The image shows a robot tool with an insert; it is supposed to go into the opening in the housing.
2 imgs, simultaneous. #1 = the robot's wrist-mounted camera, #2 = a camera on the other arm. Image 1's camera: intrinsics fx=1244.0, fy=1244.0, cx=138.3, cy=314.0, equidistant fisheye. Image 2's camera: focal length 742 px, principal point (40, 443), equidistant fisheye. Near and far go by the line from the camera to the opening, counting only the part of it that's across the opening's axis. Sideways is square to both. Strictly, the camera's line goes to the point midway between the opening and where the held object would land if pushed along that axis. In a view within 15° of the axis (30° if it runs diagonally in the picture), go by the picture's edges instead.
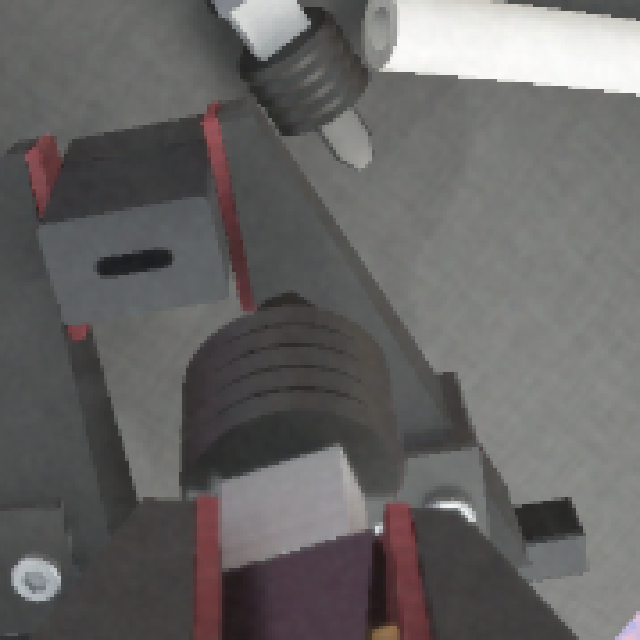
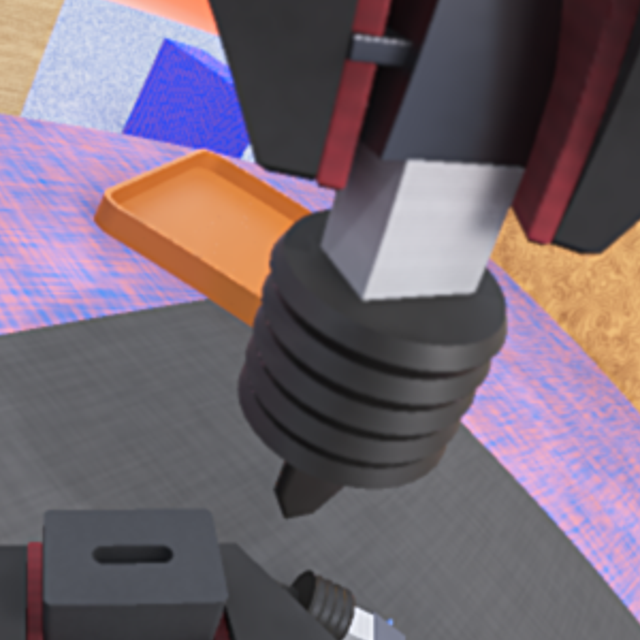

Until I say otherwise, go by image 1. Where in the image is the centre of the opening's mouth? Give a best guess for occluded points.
(133, 263)

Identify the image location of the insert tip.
(279, 298)

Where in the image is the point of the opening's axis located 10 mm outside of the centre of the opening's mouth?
(124, 310)

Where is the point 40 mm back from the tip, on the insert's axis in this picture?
(301, 613)

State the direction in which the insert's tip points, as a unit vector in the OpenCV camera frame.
[0.05, -0.55, 0.83]

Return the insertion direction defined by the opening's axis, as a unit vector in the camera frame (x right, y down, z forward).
[0.08, -0.48, 0.87]

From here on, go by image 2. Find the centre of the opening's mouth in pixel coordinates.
(133, 554)

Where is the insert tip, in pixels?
(298, 513)

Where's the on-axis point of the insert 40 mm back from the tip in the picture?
(456, 92)

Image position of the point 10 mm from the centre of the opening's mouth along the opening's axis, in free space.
(143, 485)

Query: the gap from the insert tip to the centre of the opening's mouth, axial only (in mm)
8 mm

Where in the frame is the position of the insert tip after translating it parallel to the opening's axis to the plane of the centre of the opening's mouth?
(277, 569)

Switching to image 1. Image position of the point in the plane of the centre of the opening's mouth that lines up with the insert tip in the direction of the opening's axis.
(277, 258)

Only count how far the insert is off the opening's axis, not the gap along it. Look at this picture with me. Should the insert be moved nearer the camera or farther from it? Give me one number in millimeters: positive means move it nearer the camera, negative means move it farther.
-2 mm

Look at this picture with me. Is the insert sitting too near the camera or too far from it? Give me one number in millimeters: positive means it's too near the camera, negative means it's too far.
+2 mm

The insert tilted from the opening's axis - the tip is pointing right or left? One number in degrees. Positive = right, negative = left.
-2

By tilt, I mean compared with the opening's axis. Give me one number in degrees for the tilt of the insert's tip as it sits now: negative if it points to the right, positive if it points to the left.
+2°

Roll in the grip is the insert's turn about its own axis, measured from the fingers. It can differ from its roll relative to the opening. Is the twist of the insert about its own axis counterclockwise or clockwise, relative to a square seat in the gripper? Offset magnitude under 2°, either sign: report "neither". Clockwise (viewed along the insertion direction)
Counterclockwise

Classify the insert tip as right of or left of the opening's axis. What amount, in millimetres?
Right, 14 mm

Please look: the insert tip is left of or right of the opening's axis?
Right

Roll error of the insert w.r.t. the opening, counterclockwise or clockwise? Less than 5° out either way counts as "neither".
Counterclockwise

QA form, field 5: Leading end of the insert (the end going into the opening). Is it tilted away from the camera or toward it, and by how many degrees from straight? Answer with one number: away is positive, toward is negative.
-4°

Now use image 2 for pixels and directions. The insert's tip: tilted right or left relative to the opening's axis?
Left

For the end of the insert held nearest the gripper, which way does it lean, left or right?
right
